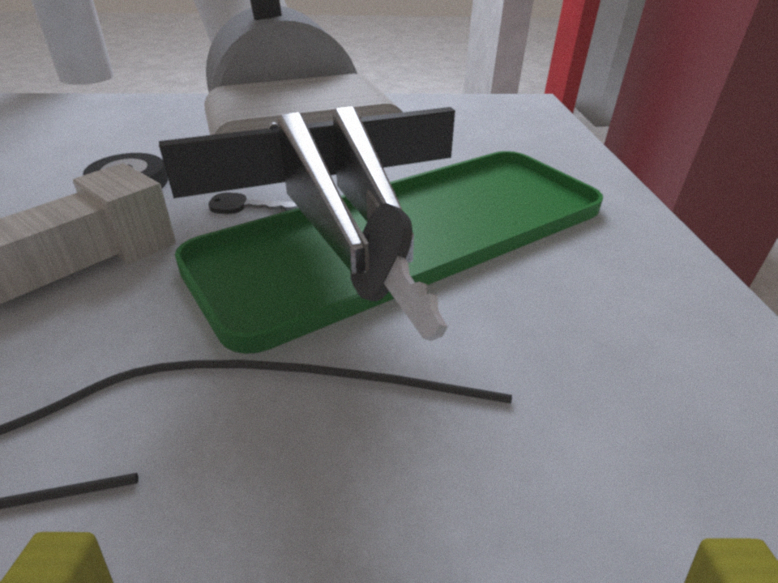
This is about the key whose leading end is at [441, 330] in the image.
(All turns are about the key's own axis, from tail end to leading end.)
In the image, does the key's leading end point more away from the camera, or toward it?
toward
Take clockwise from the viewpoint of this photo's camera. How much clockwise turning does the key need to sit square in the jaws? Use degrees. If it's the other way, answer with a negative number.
-30
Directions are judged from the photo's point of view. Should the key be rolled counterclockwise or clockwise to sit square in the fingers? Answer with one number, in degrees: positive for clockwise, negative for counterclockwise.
-30
